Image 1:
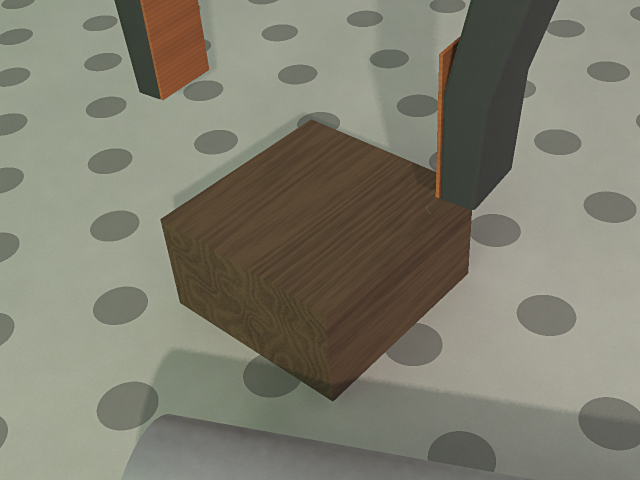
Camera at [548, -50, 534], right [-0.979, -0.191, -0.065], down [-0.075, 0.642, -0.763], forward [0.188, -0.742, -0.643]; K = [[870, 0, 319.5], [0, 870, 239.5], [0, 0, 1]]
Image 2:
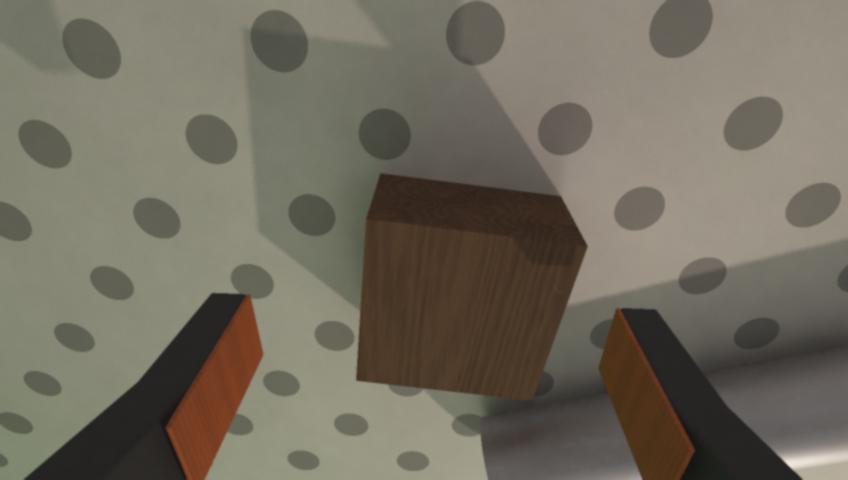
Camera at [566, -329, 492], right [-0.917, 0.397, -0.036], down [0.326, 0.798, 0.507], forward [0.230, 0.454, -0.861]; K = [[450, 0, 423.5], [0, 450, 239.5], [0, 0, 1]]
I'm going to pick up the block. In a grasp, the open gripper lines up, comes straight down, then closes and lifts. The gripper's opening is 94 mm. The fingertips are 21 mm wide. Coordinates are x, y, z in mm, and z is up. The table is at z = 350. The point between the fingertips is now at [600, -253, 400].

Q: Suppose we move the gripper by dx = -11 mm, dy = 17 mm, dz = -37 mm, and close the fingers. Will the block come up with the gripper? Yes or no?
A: Yes

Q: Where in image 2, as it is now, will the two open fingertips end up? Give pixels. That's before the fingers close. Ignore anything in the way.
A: [346, 281] and [614, 291]
